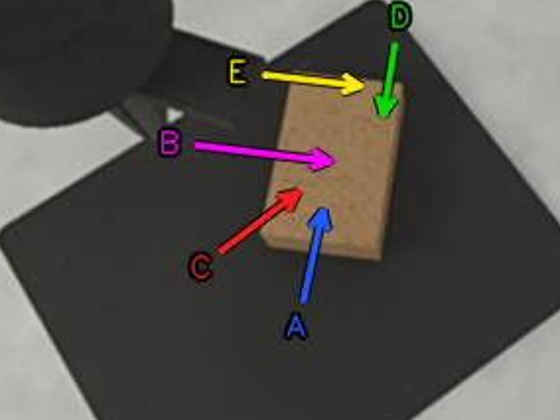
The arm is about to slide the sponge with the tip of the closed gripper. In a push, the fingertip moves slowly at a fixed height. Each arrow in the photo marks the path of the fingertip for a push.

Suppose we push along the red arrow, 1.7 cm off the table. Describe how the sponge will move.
It slides, and turns counterclockwise by about 15° (seen from above).
